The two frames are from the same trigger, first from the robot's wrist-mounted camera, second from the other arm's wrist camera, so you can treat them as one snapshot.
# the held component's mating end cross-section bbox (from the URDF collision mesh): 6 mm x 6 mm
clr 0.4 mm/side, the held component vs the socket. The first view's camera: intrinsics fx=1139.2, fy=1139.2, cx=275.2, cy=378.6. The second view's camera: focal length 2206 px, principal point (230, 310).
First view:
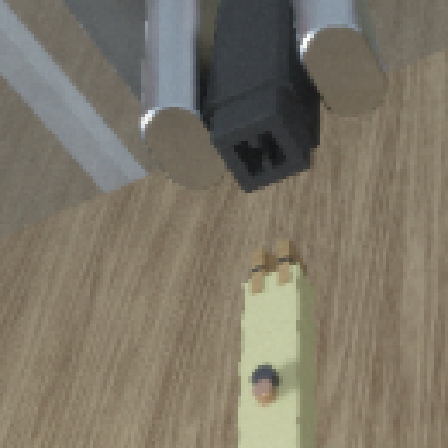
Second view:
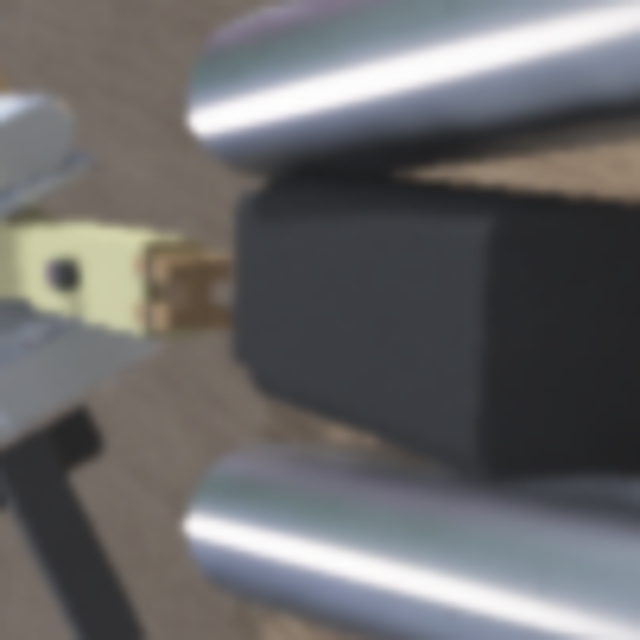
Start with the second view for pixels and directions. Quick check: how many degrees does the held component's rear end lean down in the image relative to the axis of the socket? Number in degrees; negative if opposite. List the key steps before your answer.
Tip at (200, 295)
50 mm back along its center line: (38, 260)
If it were straight, that would be at (40, 248)
The difference has a component of 11.9 px down in the image
At about 9.52 px/mm, that's 11.9 / 9.52 = 1.2 mm
Its rear end leans asin(1.2 / 50) = 1° that way, so its tip points up in the image
Answer: 1

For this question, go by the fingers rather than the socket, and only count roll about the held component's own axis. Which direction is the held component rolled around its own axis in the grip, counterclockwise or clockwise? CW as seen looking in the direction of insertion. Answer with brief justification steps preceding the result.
Across its tip, its midline runs from (200, 259) to (200, 330)
Square in the fingers, that would run from (185, 263) to (214, 326)
So it's rolled about 26° counterclockwise
Answer: counterclockwise

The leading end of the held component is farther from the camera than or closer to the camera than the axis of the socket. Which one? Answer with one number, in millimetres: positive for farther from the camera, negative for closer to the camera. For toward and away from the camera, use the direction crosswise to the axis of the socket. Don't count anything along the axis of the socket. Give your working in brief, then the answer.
The second view: tip at (200, 295), socket at (312, 277)
The first view: tip at (279, 258), socket at (260, 154)
Let g be the gap along the axis, d the offset away from the second view's camera, and s the offset downward in the second view
s ≈ 3.5 mm
In the second view it looks 8.8 mm out along the axis: 0.39 g - 0.92 d + 0.03 s = 8.8
In the first view it looks 14.4 mm out along the axis: 0.59 g + 0.58 d - 0.57 s = 14.4
Solving: g = 26.2 mm, d = 1.6 mm
Answer: 1.6
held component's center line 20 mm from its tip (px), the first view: (278, 356)
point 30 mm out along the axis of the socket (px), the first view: (252, 279)
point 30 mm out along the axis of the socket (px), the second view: (177, 246)
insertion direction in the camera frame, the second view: [0.35, 0.10, -0.93]
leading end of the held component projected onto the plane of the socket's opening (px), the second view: (321, 330)
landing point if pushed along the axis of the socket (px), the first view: (284, 149)

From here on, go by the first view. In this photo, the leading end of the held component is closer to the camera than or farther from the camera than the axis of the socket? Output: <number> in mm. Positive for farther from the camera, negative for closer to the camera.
-1.1
